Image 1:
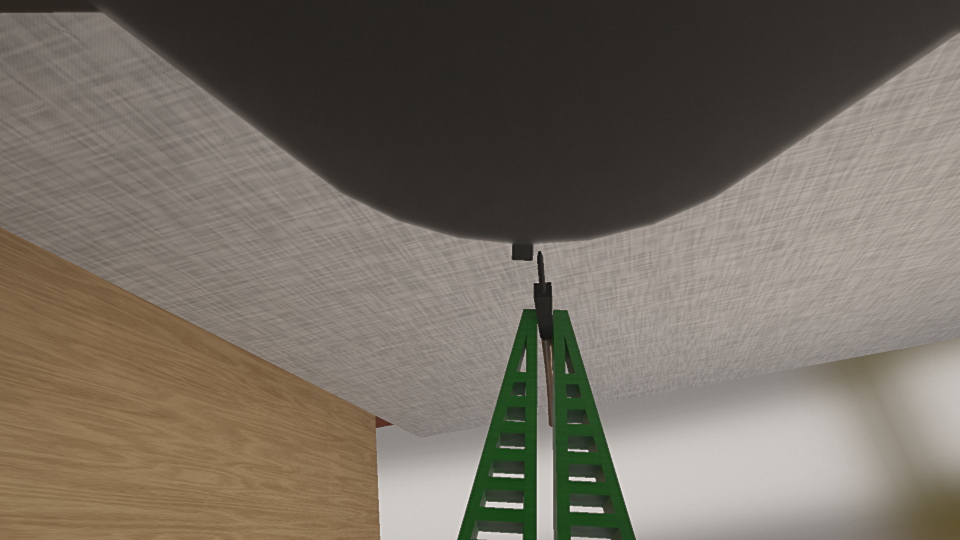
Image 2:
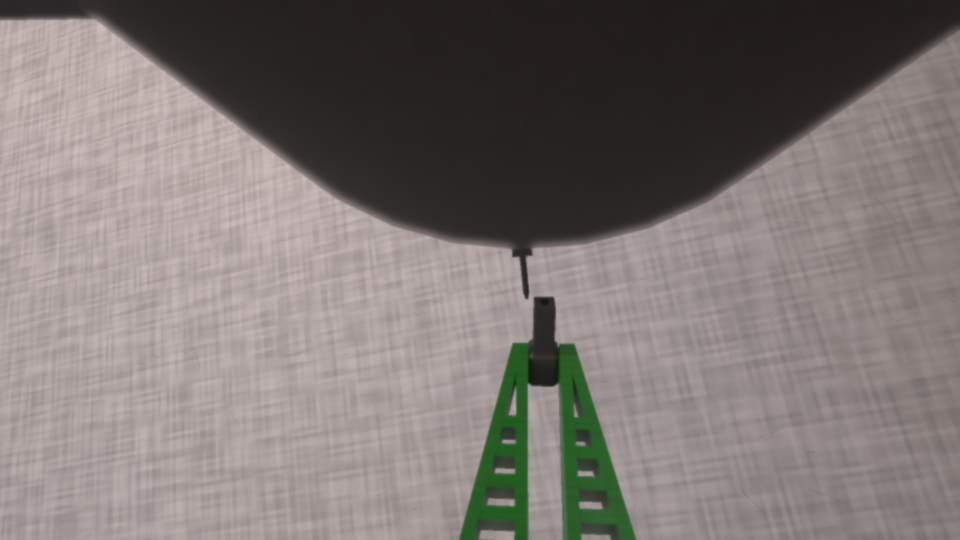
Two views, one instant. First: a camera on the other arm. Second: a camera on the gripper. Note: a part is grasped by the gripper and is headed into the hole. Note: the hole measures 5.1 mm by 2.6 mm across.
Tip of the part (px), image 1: [539, 252]
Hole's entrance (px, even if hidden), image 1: [522, 254]
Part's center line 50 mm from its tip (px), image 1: [549, 373]
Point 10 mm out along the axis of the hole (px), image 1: [521, 283]
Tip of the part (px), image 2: [526, 298]
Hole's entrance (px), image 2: [544, 301]
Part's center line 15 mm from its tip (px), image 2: [522, 249]
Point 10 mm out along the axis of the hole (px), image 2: [545, 269]
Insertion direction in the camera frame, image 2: [0.01, 0.93, 0.36]
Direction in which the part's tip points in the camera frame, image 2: [0.11, 0.96, 0.27]
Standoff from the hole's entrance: 0.2 mm
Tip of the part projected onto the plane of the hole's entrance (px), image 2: [526, 298]
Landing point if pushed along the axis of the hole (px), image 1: [539, 252]
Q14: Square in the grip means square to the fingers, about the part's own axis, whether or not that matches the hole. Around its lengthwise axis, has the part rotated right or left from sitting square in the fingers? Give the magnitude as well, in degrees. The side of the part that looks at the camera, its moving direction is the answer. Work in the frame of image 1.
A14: Hard to tell from this view: probably between 29.0 degrees left and 4.0 degrees right. I'd look again from closer, or from another side.
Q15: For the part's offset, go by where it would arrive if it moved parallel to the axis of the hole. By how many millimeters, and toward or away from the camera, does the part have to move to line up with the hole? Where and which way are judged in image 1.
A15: 2.1 mm toward the camera.
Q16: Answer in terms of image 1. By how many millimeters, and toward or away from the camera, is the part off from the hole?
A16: 2.1 mm away from the camera.
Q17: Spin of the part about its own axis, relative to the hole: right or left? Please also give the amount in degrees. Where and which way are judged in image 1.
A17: Can't tell exactly from this view: probably between 17.0 degrees left and 15.0 degrees right. I'd look again from closer, or from another side.
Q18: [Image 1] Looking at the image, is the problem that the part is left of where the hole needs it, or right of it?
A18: It's right of it.
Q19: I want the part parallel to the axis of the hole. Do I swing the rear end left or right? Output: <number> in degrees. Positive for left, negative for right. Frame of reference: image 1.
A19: 6.0
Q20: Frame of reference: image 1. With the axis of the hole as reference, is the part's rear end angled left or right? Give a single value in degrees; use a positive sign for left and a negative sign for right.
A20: -6.0
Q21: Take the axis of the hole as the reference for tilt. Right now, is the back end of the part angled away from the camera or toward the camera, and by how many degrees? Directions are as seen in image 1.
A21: Away from the camera, 5.3 degrees
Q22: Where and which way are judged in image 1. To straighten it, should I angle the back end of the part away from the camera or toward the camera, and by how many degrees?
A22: Toward the camera, 5.3 degrees
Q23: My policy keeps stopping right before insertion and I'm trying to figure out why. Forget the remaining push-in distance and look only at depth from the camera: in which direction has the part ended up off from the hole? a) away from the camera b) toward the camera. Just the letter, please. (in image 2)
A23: a
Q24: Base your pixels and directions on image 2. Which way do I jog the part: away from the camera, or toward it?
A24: toward
